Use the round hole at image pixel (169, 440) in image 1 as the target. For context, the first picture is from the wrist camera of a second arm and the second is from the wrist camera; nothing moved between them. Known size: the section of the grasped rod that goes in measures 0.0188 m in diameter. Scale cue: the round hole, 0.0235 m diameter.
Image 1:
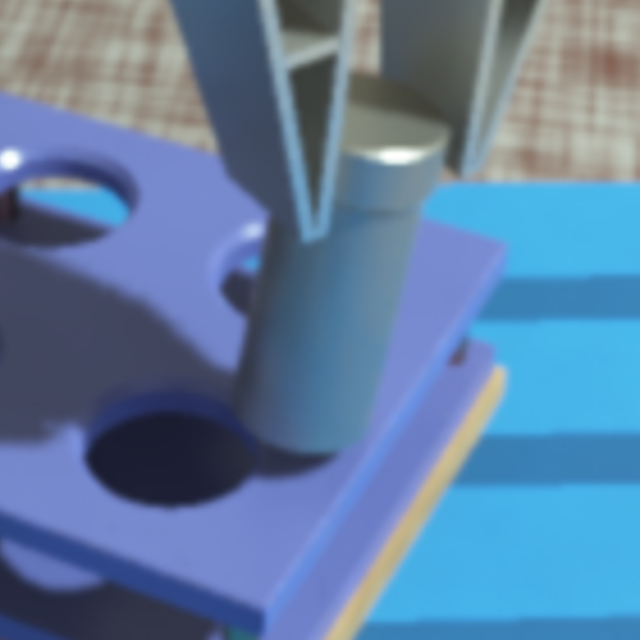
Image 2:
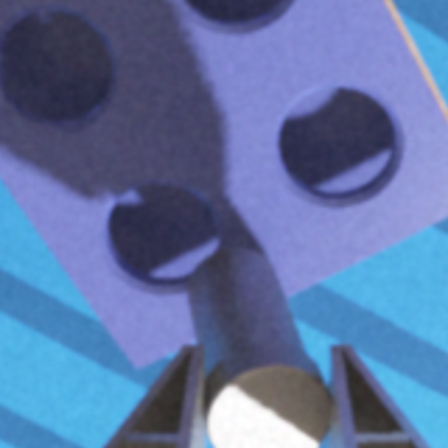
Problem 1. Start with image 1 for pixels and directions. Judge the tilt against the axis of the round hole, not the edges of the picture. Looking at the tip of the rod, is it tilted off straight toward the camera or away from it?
Toward

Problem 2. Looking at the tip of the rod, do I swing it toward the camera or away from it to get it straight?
Away

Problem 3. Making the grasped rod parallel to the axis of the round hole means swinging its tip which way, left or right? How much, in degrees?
8° right

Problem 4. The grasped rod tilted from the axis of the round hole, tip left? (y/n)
yes
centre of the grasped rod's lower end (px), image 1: (297, 421)
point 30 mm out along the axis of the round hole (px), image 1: (172, 260)
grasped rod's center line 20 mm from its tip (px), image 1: (326, 295)
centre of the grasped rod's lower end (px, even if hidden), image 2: (231, 284)
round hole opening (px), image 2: (161, 239)
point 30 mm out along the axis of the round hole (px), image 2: (143, 312)
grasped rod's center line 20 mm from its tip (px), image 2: (246, 335)
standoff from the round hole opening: 3.0 mm
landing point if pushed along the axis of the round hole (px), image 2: (232, 277)
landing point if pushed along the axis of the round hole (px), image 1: (296, 438)
